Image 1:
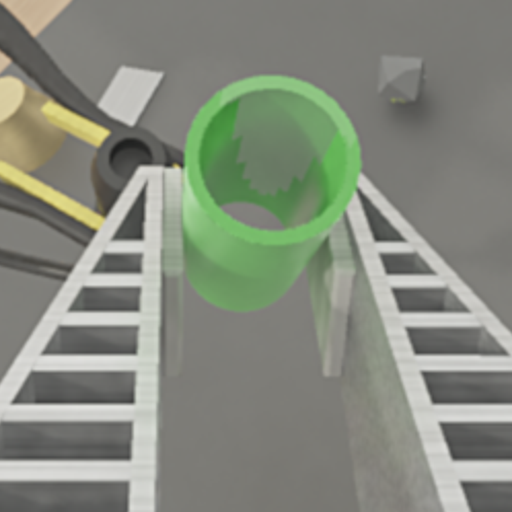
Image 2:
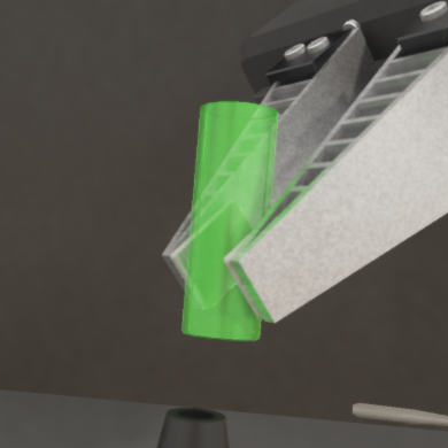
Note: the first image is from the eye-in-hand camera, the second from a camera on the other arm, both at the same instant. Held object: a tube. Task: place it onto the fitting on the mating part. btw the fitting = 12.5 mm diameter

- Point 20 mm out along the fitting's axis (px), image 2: (204, 292)
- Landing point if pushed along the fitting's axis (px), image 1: (235, 267)
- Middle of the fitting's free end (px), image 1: (130, 158)
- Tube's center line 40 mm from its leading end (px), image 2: (237, 131)
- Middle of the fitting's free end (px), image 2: (196, 414)
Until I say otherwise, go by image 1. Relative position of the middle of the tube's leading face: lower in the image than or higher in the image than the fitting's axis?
Lower
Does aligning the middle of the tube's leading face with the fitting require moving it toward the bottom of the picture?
No
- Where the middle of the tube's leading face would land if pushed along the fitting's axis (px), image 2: (216, 390)
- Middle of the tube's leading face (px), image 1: (240, 251)
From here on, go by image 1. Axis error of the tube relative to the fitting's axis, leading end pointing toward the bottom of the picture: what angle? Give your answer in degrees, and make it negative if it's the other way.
-1
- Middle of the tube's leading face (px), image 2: (220, 335)
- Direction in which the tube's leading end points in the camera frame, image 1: [-0.01, 0.28, 0.96]
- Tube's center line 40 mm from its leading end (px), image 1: (268, 170)
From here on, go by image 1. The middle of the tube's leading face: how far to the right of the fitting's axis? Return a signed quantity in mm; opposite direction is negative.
15
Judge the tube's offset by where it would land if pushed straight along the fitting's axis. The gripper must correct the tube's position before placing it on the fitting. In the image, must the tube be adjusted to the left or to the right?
To the left
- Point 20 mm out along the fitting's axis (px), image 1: (124, 112)
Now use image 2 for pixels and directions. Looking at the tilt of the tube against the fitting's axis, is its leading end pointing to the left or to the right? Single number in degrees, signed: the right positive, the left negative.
-1
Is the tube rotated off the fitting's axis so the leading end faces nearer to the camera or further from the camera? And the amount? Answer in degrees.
Nearer, 1°
